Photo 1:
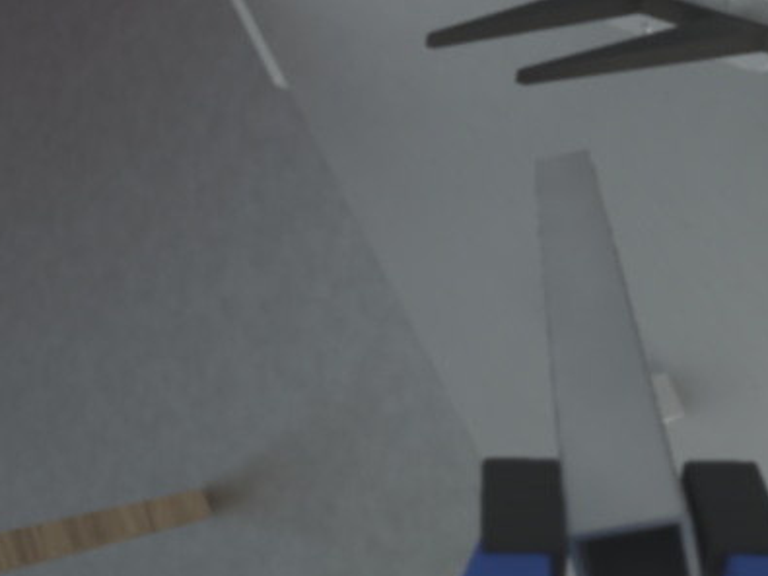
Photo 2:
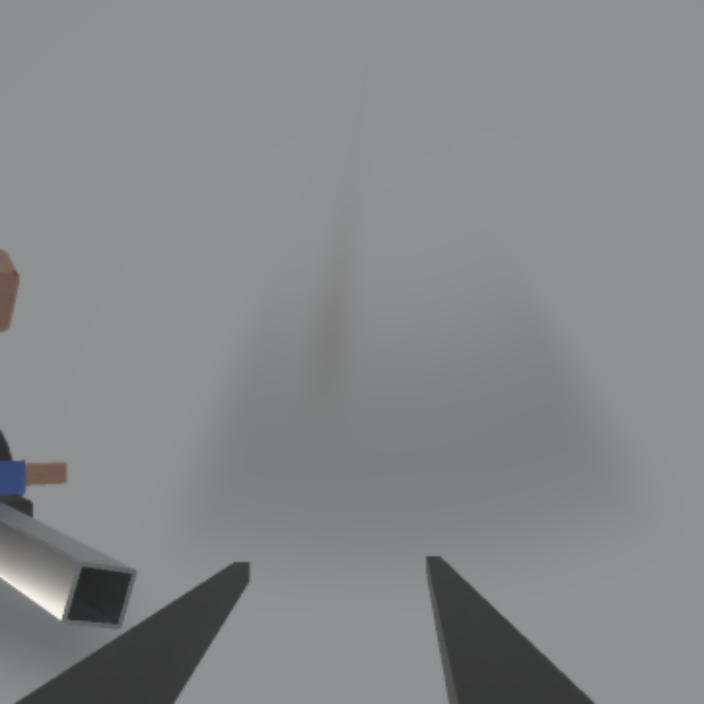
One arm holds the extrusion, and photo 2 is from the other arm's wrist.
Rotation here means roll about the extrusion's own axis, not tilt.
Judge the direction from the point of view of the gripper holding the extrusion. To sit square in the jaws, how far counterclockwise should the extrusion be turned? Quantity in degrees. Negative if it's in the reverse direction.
-16.1

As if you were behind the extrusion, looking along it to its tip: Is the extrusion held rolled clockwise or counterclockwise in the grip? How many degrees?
Counterclockwise, 16.1°

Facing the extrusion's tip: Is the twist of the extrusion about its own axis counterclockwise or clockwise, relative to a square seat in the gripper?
Clockwise

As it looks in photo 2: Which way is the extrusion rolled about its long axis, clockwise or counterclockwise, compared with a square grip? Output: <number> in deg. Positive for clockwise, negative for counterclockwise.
16.1
